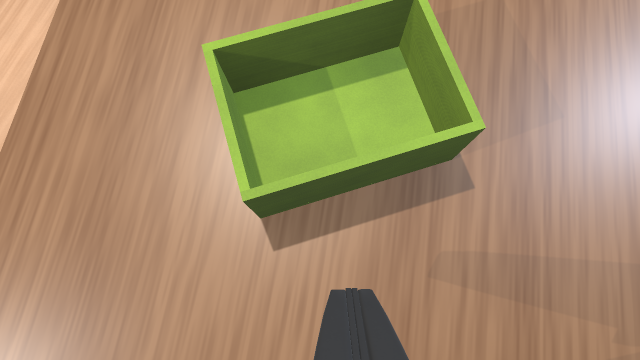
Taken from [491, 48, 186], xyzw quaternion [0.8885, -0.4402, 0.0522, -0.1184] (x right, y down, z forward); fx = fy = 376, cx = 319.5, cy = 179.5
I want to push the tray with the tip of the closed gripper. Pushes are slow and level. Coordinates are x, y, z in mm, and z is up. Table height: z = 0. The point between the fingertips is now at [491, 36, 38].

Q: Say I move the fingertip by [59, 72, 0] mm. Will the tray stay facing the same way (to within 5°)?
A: No.
